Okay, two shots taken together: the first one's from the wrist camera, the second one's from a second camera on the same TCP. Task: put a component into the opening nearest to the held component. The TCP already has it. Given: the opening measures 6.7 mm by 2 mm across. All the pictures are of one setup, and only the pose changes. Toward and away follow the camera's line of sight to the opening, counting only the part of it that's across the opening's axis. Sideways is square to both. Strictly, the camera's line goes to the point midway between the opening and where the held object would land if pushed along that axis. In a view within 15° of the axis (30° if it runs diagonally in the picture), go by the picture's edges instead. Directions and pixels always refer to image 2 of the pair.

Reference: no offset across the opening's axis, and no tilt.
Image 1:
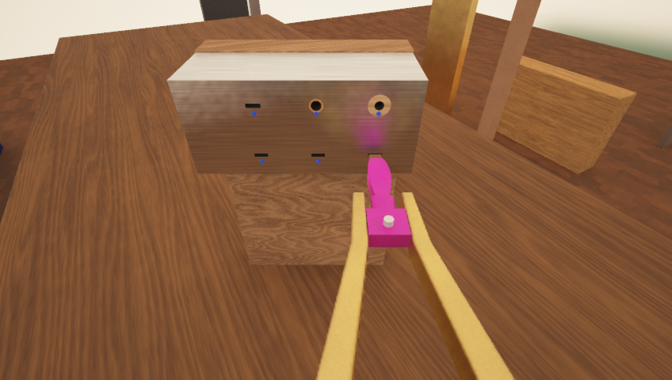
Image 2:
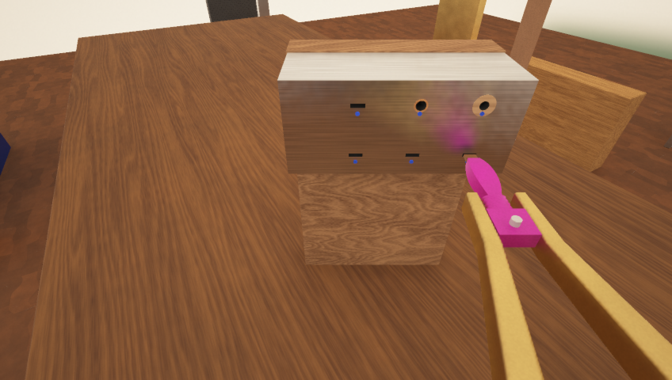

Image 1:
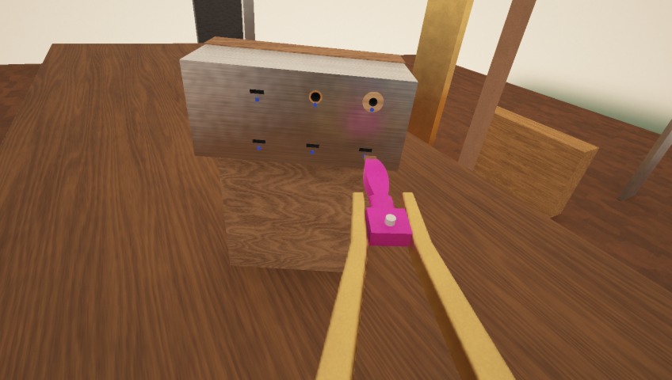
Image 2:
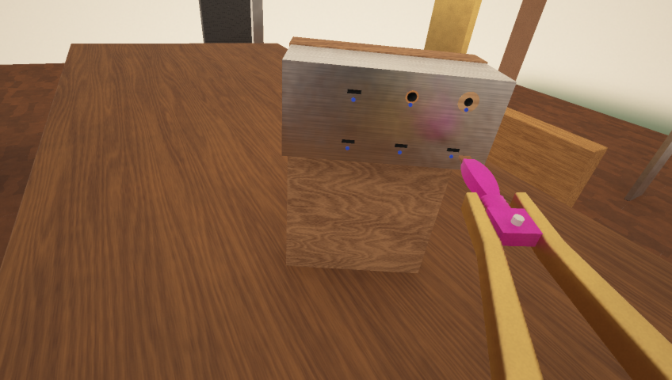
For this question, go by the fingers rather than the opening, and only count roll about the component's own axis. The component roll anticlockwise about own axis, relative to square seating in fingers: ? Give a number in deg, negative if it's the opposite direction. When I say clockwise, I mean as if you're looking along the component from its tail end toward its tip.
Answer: -5

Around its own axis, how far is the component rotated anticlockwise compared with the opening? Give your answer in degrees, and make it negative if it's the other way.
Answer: 0

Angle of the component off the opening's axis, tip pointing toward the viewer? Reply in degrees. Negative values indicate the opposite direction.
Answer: 5
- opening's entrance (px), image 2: (453, 150)
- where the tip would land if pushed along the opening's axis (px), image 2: (456, 145)
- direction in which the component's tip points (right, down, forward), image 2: [-0.05, -0.61, 0.79]

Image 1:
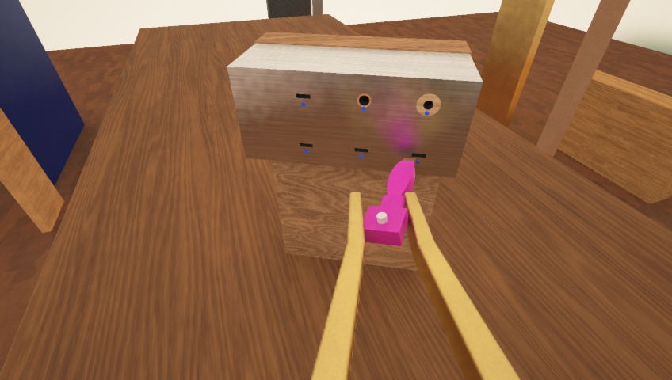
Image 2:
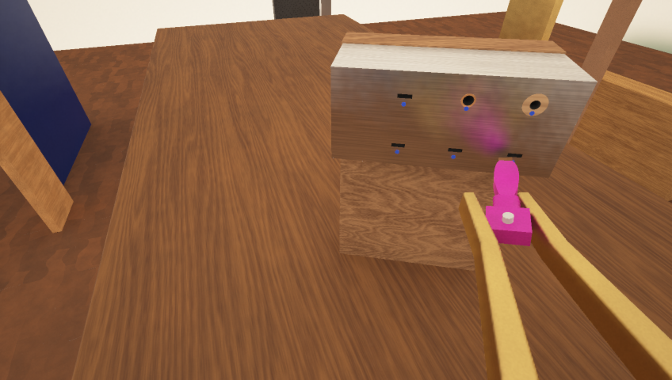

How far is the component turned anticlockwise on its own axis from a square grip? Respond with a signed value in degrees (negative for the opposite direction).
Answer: 13

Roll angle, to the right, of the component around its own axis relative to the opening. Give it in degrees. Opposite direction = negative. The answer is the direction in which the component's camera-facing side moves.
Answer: -13

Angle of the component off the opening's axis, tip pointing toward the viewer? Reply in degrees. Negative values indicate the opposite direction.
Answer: -7
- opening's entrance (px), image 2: (514, 155)
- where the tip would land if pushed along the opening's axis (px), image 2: (504, 157)
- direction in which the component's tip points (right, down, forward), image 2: [0.36, -0.58, 0.73]

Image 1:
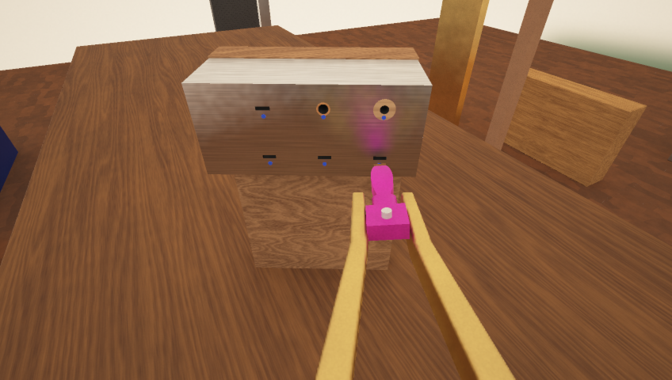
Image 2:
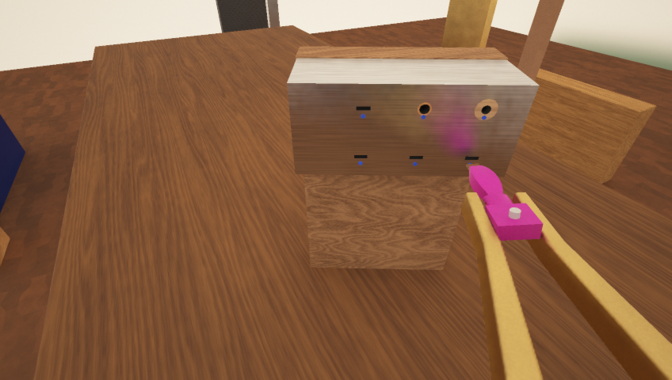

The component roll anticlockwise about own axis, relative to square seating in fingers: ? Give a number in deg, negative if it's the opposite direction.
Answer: 6

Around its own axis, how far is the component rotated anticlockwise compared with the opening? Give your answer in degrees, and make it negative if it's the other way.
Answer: 7

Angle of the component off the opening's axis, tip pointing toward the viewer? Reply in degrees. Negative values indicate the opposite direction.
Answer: -8
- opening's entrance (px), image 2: (471, 158)
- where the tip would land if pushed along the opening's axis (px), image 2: (470, 161)
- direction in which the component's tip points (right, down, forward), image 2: [0.06, -0.50, 0.87]

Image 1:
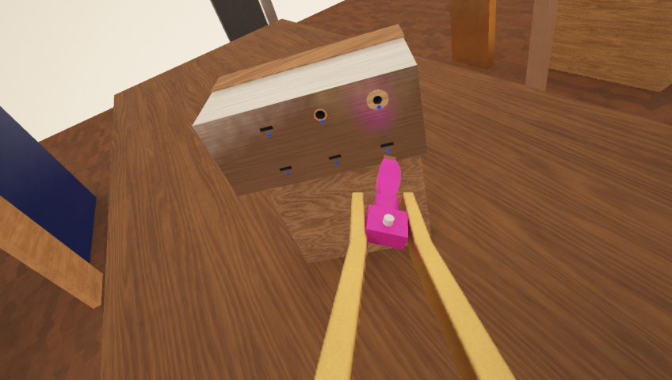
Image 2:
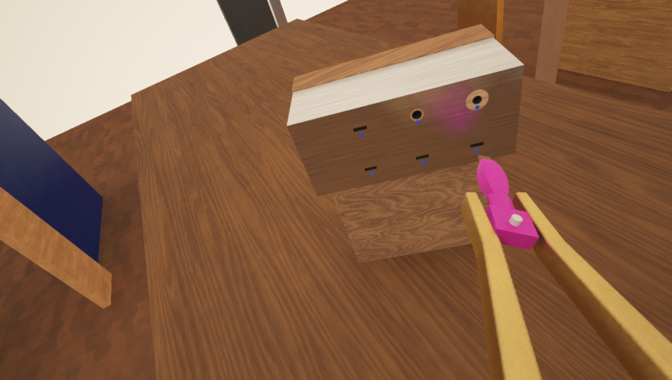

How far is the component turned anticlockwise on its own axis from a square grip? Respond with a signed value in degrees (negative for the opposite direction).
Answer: -8

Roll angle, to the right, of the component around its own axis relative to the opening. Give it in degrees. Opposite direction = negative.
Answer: 23

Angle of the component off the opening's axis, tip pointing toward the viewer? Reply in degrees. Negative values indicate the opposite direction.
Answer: -9
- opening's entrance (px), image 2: (476, 144)
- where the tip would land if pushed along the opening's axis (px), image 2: (476, 144)
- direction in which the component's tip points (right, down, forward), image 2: [0.16, -0.61, 0.78]
